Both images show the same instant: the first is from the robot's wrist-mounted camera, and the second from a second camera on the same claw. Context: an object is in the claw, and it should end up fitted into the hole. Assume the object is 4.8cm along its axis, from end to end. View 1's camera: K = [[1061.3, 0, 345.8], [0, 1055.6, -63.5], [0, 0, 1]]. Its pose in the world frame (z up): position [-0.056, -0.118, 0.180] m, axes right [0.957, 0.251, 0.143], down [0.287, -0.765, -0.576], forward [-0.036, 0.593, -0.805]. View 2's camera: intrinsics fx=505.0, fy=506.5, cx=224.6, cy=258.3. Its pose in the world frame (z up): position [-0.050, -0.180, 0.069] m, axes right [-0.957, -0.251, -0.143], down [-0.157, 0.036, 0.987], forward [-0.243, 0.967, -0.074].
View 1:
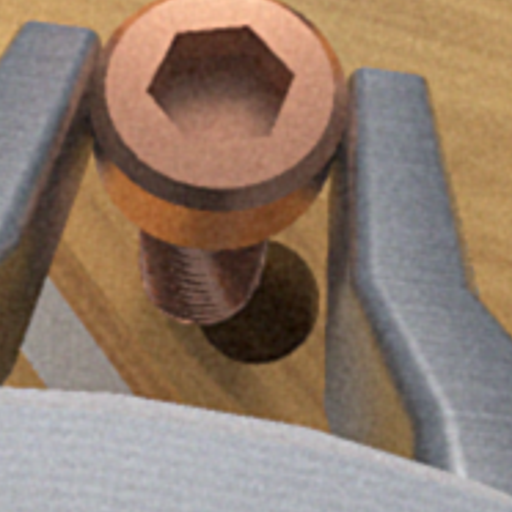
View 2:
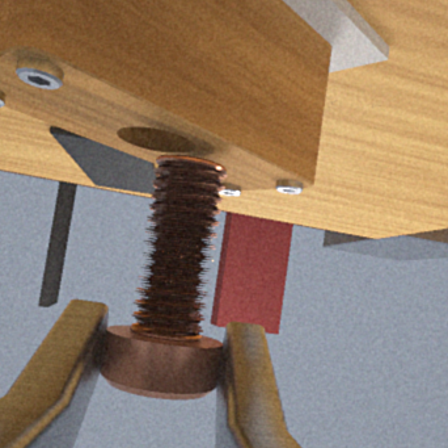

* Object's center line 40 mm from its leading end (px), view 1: [217, 120]
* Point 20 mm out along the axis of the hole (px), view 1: [270, 248]

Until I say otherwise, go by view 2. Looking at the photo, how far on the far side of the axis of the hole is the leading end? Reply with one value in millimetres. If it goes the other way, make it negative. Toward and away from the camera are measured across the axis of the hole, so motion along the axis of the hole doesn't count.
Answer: 1.9

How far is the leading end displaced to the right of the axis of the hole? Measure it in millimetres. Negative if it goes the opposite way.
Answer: 8.2

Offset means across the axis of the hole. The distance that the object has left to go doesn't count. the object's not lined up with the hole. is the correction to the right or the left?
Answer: to the left
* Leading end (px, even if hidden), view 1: [200, 266]
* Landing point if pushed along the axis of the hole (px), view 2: [194, 150]
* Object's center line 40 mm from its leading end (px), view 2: [163, 349]
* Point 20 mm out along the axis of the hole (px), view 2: [141, 235]
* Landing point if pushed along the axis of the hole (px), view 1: [199, 273]
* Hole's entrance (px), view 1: [257, 299]
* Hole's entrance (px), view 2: [156, 140]
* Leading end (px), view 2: [192, 163]

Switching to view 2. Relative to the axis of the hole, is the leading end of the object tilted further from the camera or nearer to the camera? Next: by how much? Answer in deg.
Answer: Nearer, 2.6 deg

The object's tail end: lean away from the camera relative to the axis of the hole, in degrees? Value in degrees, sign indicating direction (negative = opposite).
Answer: 2.6
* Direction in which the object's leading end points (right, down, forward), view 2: [0.15, -0.99, 0.03]

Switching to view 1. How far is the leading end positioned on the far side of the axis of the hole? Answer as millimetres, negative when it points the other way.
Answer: 2.2

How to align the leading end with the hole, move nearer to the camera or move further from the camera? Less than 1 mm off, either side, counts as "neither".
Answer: Nearer

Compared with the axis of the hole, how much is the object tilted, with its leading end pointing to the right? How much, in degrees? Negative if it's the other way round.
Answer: -0.2
